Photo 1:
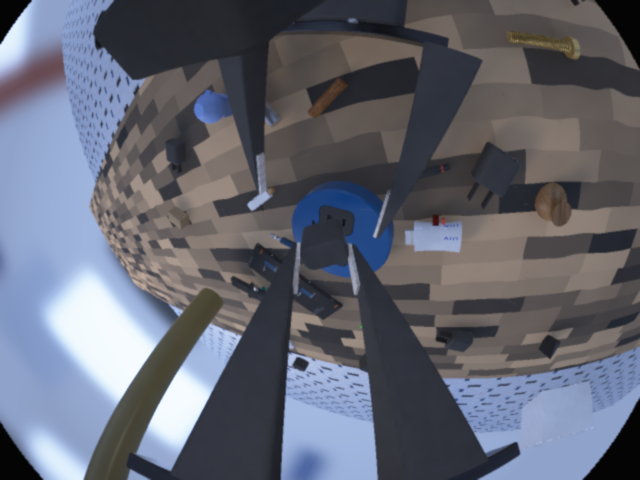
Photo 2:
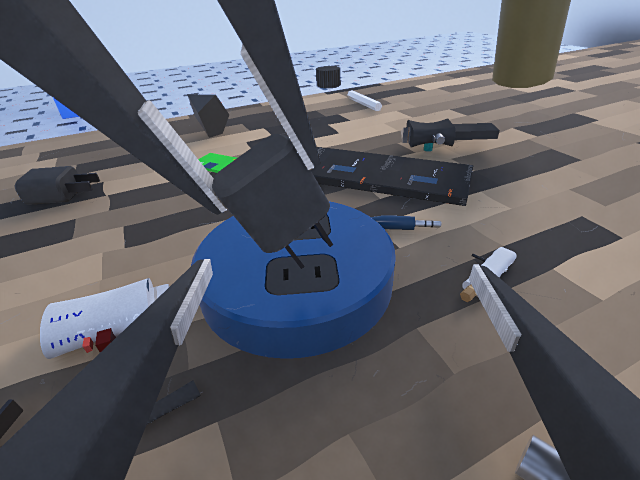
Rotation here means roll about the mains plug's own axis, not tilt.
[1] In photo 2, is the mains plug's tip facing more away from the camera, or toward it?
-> away
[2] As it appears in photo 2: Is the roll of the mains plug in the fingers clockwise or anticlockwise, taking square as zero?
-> anticlockwise
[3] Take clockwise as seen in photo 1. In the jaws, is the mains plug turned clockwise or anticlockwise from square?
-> anticlockwise
